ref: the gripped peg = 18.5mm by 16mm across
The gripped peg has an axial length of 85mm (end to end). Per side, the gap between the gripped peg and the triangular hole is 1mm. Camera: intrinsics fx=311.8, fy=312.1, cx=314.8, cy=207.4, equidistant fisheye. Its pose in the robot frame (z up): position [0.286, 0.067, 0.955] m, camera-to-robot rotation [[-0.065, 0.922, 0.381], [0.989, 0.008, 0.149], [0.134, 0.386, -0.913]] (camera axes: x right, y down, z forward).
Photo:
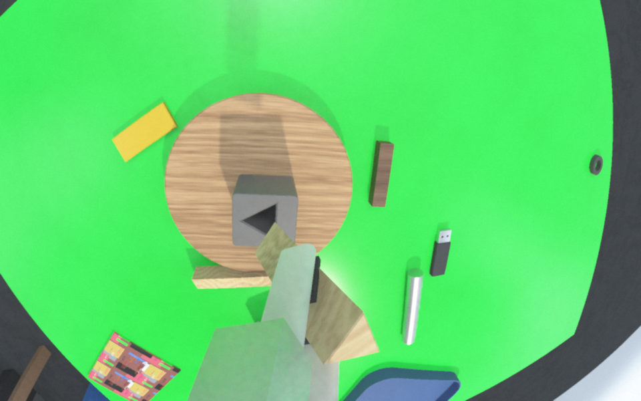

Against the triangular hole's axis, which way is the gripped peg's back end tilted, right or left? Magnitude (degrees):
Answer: 14.5° right
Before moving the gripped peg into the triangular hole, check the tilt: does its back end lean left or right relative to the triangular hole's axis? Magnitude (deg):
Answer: 14.5° right
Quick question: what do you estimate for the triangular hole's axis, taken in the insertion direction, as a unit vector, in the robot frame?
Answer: [0.00, 0.00, -1.00]
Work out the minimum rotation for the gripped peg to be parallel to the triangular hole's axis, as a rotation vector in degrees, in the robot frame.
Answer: [15, 9, 0]
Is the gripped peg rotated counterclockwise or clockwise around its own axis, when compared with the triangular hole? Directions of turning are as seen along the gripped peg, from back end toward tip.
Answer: counterclockwise
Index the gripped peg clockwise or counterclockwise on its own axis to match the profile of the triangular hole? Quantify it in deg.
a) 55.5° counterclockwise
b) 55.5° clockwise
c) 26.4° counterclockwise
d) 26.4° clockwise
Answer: d
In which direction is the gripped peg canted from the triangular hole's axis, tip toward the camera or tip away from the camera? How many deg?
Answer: 8.8° away
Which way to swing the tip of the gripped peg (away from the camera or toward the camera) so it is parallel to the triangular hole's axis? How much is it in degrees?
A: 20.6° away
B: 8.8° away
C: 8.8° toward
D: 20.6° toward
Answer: C
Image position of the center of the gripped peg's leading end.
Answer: [272, 242]
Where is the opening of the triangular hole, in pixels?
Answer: [264, 221]
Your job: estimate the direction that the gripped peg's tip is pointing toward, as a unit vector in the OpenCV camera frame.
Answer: [-0.39, -0.24, 0.89]
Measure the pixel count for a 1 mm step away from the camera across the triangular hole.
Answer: 1.6
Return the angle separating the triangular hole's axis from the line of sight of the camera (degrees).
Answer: 25.3
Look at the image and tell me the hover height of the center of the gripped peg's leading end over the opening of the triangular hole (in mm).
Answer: 24.4
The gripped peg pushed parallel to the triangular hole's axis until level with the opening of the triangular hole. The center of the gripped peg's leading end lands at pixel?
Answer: [272, 221]
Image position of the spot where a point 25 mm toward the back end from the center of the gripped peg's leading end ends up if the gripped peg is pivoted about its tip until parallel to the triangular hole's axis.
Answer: [273, 270]
